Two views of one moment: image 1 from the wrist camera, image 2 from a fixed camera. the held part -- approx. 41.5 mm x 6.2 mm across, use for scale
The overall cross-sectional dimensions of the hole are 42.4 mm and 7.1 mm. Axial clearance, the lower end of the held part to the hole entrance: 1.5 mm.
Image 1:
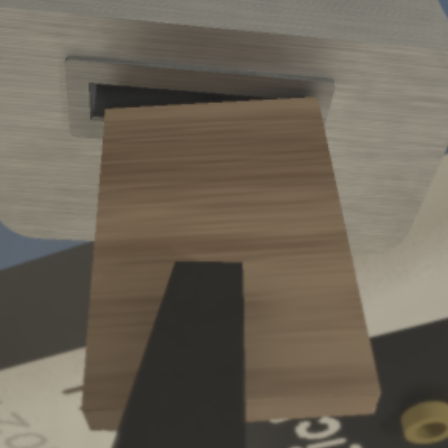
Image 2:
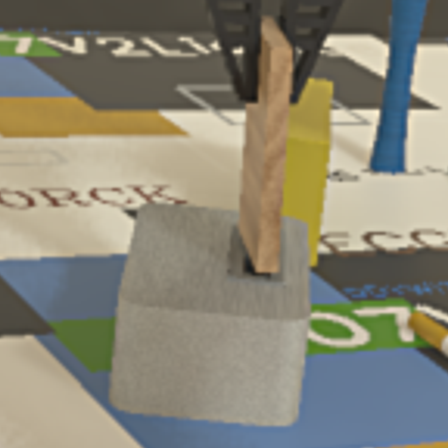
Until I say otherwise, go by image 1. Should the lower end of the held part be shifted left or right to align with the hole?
Left
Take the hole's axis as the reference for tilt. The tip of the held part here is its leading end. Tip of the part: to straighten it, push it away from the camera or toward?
Away
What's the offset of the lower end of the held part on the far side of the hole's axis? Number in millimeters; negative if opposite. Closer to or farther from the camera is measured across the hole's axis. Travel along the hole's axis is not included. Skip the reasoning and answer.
0.4
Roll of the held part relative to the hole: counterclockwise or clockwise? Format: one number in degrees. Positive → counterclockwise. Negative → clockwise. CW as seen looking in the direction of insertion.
9
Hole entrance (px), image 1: (200, 110)
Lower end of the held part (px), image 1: (212, 116)
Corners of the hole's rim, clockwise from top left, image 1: (91, 85), (307, 102), (300, 133), (92, 118)
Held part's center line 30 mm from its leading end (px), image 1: (219, 224)
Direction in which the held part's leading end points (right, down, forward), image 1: [-0.06, -0.83, 0.56]
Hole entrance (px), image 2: (257, 252)
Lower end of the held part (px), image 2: (257, 250)
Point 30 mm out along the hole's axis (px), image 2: (268, 158)
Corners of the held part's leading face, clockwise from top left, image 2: (238, 228), (258, 228), (277, 273), (256, 272)
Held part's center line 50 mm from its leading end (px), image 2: (267, 90)
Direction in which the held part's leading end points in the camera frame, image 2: [-0.11, 0.94, 0.32]
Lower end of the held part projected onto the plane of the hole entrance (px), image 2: (256, 254)
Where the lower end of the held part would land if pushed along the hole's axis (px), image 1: (212, 111)
